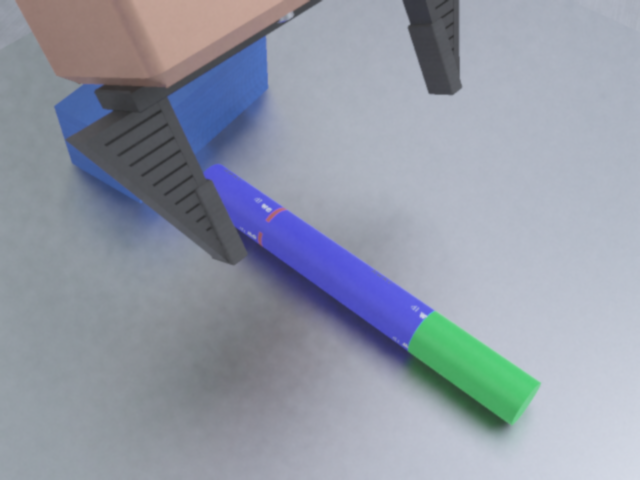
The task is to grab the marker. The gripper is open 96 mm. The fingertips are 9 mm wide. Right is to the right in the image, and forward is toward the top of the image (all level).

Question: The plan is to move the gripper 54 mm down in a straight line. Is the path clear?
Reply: No
